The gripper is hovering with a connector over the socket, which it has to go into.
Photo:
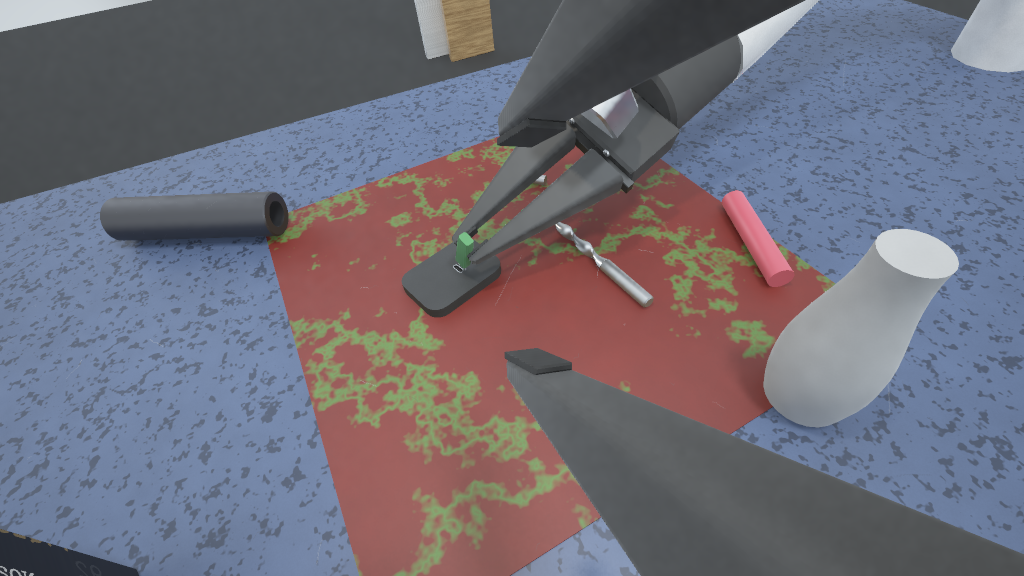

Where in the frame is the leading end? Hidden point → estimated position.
(462, 266)
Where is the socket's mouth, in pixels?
(458, 268)
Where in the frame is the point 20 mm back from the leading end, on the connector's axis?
(464, 253)
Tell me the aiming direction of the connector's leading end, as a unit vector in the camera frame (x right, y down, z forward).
[-0.16, 0.41, 0.90]
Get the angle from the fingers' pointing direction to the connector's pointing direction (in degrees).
72
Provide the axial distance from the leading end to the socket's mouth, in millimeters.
2.8
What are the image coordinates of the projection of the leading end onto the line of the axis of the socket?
(457, 266)
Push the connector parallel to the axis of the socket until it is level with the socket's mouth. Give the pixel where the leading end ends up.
(462, 268)
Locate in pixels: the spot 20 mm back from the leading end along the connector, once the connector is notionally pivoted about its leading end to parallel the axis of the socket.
(457, 246)
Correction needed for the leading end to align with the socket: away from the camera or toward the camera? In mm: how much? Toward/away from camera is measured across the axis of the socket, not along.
1.2 mm away
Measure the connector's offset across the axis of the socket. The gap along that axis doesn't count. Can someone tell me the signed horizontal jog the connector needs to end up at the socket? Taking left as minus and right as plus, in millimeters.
-3.2 mm
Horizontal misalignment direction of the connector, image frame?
right
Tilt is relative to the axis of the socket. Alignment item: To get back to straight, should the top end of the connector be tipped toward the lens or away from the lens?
The top end should be tipped 19° away from the lens.
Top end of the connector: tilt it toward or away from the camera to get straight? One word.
away
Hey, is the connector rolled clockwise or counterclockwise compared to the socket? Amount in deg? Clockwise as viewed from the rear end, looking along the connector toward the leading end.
Hard to tell from this view: somewhere between 24 degrees clockwise and 6 degrees counterclockwise. A closer look or another angle would help.
